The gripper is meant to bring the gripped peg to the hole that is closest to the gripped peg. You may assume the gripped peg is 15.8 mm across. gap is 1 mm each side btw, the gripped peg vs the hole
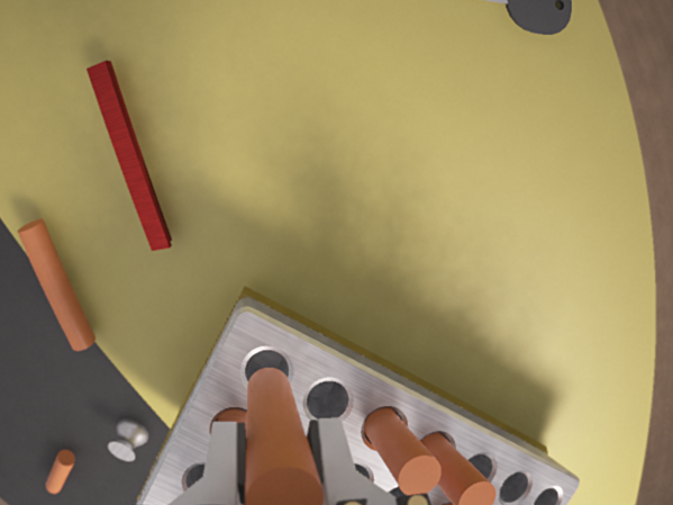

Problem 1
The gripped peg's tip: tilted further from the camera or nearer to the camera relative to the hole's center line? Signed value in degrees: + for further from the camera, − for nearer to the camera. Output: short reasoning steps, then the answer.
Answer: Tip at [268, 388]
50 mm back along its center line: [276, 444]
If it were straight, that would be at [276, 444]
The difference has a component of 0.0 px further from the camera
At about 3.47 px/mm, that's 0.0 / 3.47 = 0.0 mm
Its rear end leans asin(0.0 / 50) = 0° that way
Answer: 0

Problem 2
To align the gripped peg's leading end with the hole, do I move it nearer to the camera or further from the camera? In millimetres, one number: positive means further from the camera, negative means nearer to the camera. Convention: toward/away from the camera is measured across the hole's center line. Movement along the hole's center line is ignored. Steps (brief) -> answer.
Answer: Tip at [268, 388], hole at [267, 372]
Gap along the axis ≈ 15.5 mm
Pushed straight in, it lands at [267, 377]
Its miss has a component of 4.9 px further from the camera
Scale that way ≈ 2.42 px/mm
Offset = 4.9 / 2.42 = 2.0 mm
Answer: -2.0

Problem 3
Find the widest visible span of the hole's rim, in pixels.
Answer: 45

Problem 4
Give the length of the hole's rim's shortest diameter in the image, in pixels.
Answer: 43

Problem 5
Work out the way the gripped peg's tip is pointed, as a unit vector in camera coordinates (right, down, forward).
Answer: [-0.01, -0.14, 0.99]

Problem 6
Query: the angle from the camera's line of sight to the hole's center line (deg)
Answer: 15

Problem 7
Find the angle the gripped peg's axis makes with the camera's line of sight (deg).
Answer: 17
